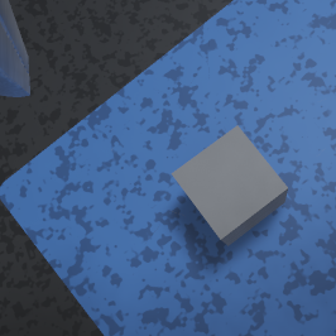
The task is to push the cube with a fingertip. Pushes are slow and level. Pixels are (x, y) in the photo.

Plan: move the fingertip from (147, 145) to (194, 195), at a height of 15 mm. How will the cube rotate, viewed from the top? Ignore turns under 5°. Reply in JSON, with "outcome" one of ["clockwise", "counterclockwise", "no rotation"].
{"outcome": "counterclockwise"}
